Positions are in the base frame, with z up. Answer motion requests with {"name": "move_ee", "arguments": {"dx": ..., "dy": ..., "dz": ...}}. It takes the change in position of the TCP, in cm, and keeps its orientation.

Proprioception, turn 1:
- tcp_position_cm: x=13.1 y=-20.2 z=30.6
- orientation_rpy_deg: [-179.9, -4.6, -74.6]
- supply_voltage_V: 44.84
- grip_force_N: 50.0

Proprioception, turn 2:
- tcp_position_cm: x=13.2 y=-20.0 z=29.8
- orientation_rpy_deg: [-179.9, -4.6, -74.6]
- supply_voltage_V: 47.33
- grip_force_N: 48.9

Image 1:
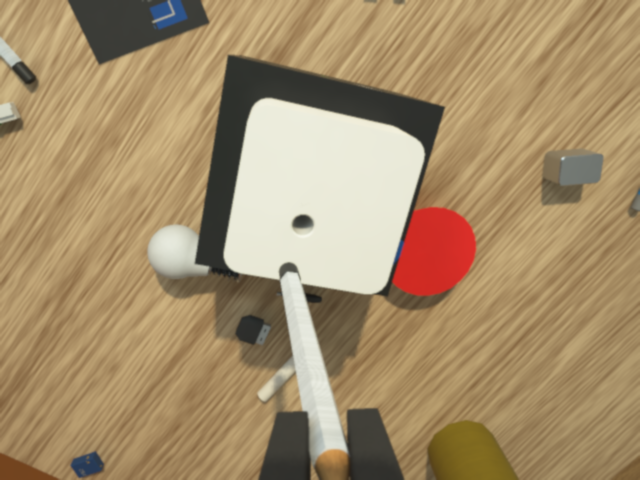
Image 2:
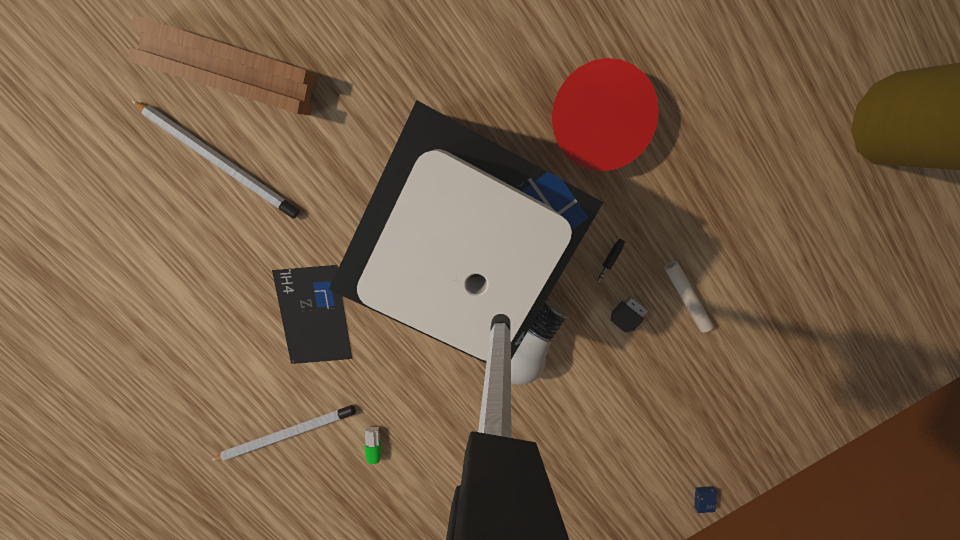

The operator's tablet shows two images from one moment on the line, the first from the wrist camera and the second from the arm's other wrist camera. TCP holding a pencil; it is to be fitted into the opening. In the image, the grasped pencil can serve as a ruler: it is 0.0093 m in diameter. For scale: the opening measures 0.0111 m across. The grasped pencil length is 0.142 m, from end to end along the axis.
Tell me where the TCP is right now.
x=13.2 y=-20.0 z=29.8

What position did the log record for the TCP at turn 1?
x=13.1 y=-20.2 z=30.6
